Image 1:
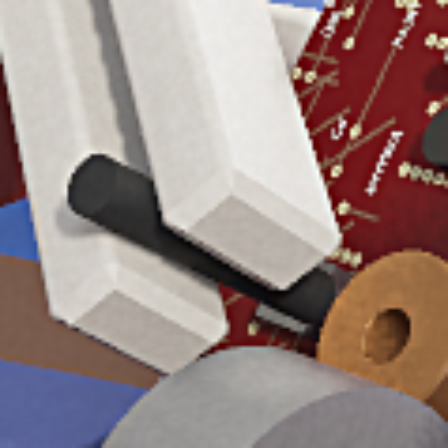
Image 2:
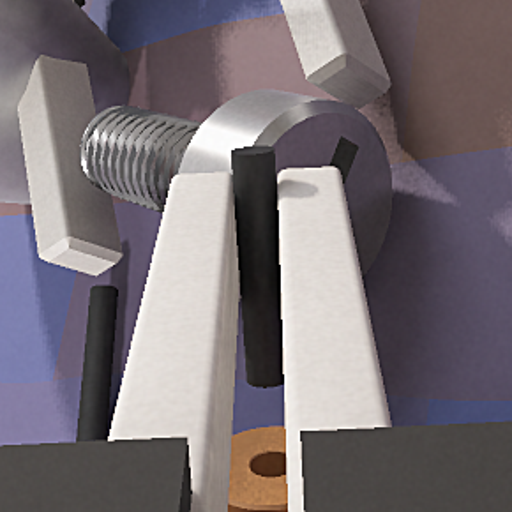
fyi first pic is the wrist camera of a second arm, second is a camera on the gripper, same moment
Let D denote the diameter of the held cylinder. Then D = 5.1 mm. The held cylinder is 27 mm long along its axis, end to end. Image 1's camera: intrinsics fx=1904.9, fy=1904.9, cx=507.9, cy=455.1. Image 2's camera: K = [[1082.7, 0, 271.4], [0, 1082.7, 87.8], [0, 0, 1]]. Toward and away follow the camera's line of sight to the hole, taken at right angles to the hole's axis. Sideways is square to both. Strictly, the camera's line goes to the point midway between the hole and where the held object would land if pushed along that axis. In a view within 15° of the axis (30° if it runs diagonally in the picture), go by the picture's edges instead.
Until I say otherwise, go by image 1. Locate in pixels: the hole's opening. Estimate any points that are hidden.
(386, 335)
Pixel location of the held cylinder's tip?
(312, 296)
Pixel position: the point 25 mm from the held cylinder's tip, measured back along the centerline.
(113, 196)
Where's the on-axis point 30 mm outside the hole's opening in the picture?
(155, 200)
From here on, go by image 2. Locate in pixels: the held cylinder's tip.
(267, 379)
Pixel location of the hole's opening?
(272, 463)
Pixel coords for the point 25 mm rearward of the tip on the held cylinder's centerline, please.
(253, 170)
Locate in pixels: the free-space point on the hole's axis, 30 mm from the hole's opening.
(258, 226)
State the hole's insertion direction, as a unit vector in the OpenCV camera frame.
[0.05, 0.97, 0.23]
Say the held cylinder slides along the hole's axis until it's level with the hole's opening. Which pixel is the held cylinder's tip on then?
(272, 460)
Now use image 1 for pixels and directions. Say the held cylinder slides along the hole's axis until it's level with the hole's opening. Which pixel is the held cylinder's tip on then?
(387, 340)
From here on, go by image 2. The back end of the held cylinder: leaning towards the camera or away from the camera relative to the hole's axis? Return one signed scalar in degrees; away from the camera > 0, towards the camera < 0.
6
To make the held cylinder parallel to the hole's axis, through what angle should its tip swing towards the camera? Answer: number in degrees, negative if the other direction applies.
-6
